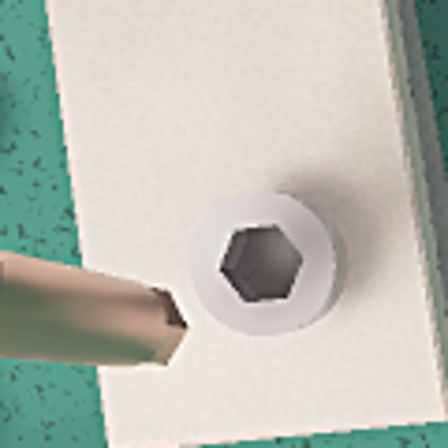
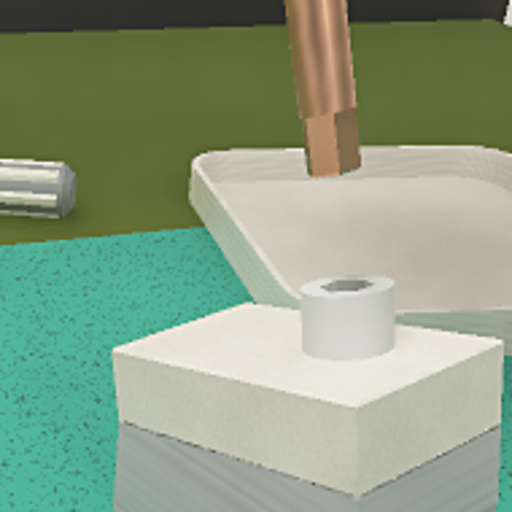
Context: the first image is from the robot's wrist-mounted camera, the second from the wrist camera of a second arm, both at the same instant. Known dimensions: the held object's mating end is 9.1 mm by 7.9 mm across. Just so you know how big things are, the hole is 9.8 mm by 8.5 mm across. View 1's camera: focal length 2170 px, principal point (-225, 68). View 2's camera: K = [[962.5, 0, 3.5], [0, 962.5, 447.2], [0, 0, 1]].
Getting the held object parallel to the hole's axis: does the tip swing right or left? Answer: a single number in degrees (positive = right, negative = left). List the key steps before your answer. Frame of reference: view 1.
Tip at (148, 327)
30 mm back along its center line: (66, 314)
If it were straight, that would be at (81, 339)
The difference has a component of 15.6 px left
At about 10.37 px/mm, that's 15.6 / 10.37 = 1.5 mm
Its tail end leans asin(1.5 / 30) = 3° that way, so its tip points right
Answer: -3
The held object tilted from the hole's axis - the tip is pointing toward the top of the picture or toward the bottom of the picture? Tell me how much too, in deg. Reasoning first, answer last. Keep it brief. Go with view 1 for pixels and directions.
Tip at (148, 327)
30 mm back along its center line: (66, 314)
If it were straight, that would be at (81, 339)
The difference has a component of 24.3 px toward the top of the picture
At about 10.64 px/mm, that's 24.3 / 10.64 = 2.3 mm
Its tail end leans asin(2.3 / 30) = 4° that way, so its tip points toward the bottom of the picture
Answer: 4° down
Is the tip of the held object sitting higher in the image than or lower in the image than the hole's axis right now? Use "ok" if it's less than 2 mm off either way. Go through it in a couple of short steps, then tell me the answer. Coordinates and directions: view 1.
Tip at (148, 327), hole at (261, 263)
Gap along the axis ≈ 22.1 mm
Pushed straight in, it lands at (188, 320)
Its miss has a component of 57.1 px toward the bottom of the picture
Scale that way ≈ 8.67 px/mm
Offset = 57.1 / 8.67 = 6.6 mm
Answer: Lower
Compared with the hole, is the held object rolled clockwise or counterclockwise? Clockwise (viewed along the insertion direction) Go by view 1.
Clockwise
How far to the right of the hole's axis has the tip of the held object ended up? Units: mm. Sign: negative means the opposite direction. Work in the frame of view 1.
-8.5
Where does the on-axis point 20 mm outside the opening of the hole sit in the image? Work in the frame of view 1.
(231, 265)
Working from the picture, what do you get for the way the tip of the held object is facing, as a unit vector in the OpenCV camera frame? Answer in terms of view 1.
[0.41, 0.15, 0.90]
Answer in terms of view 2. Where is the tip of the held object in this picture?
(334, 173)
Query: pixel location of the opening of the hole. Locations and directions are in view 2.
(346, 285)
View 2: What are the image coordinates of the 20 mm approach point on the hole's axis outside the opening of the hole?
(344, 176)
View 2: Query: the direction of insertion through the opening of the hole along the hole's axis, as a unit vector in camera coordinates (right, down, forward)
[0.15, 0.92, 0.36]
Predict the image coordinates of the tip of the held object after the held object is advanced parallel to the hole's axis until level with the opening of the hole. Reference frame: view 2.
(337, 300)
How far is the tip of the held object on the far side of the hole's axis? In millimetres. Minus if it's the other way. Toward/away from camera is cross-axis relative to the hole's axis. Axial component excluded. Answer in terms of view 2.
-10.7
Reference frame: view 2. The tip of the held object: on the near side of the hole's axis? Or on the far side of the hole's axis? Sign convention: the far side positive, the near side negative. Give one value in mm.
-10.7
